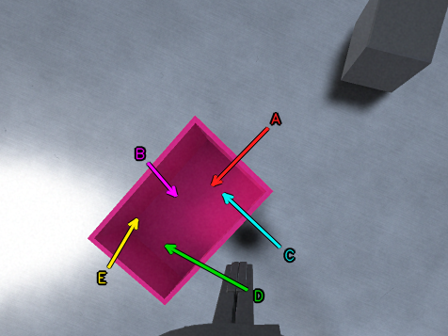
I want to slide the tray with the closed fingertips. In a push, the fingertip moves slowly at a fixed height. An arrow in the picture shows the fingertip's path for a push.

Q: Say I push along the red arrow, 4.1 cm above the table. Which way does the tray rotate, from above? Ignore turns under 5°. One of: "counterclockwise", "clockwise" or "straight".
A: straight
